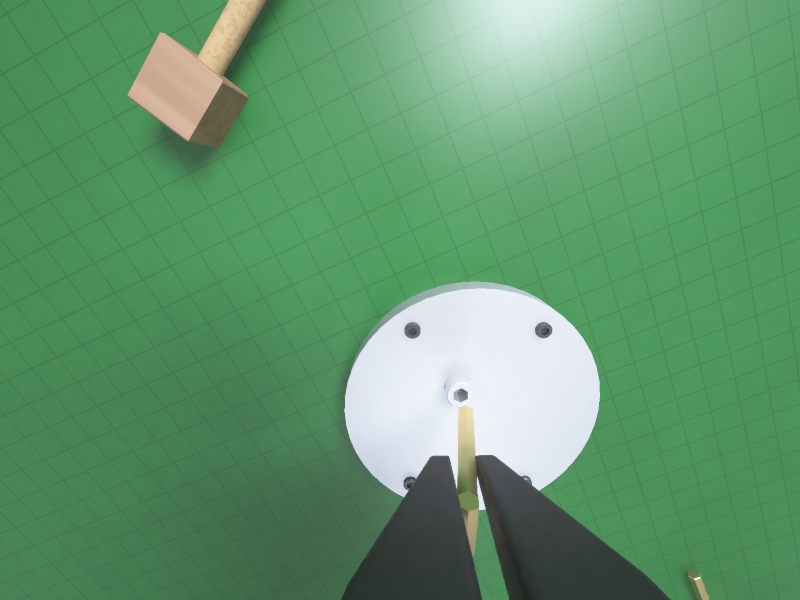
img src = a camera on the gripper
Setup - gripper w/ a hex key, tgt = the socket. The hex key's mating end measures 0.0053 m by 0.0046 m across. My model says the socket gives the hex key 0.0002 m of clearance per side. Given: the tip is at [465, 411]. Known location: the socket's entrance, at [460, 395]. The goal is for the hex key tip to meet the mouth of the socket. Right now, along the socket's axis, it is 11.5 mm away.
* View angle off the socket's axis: 34°
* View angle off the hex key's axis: 37°
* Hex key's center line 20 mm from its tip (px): [466, 459]
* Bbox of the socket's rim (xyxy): [453, 388, 468, 402]
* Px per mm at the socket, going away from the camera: 2.5

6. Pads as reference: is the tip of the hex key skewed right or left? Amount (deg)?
9° right
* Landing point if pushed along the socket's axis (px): [459, 391]
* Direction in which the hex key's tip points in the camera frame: [0.15, -0.34, 0.93]
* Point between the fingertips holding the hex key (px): [461, 460]

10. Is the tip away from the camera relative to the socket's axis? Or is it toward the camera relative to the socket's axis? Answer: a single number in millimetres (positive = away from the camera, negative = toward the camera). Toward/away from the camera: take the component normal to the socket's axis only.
-1.7

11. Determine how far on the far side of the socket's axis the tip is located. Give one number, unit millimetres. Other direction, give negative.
-1.7

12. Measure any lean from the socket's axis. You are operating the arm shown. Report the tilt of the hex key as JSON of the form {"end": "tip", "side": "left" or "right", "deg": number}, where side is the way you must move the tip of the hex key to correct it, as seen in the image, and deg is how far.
{"end": "tip", "side": "left", "deg": 10}

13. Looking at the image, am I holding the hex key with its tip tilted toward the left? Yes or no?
No
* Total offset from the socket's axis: 1.7 mm
